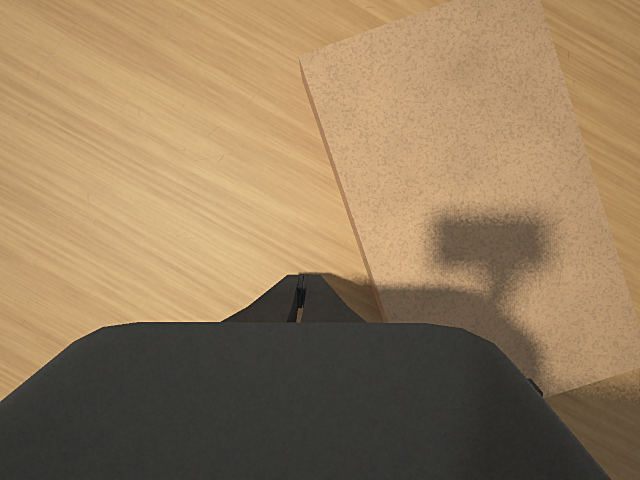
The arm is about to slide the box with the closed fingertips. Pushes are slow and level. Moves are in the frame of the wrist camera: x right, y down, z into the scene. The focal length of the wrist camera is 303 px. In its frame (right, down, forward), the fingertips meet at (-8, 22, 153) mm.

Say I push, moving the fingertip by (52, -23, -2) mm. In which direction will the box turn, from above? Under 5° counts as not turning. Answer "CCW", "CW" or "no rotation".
no rotation

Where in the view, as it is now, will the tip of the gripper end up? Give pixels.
(408, 237)

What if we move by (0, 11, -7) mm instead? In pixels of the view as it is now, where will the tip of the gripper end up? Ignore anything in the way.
(302, 308)

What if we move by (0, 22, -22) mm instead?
(301, 342)
